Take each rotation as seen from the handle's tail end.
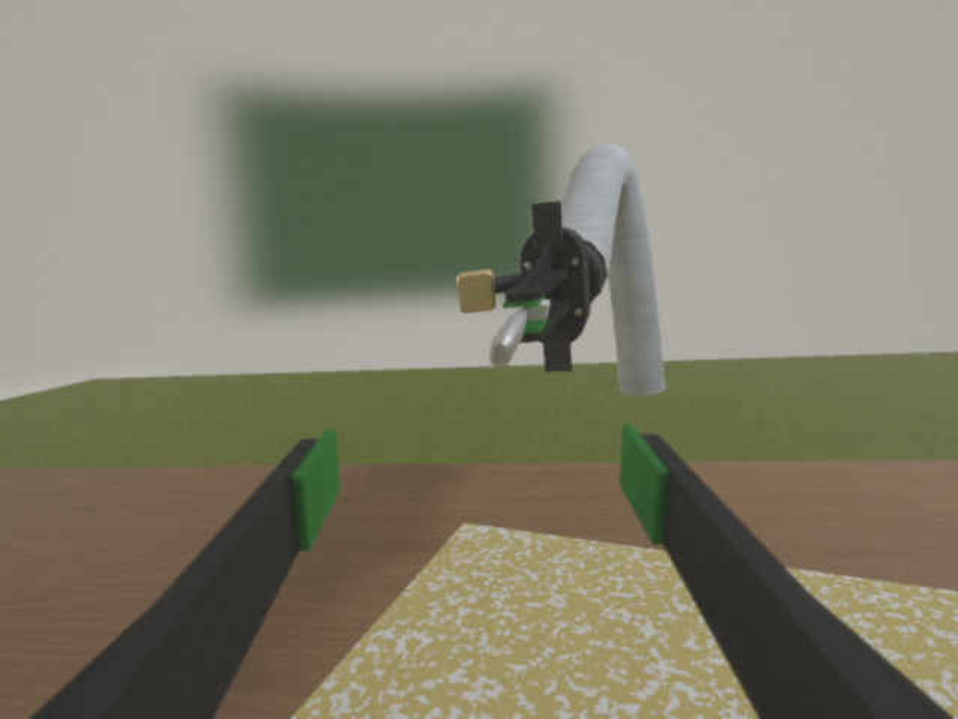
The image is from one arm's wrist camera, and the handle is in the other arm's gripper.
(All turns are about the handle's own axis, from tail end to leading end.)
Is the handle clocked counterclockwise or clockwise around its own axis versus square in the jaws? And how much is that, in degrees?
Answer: 16° counterclockwise
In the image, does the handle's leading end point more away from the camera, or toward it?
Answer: toward
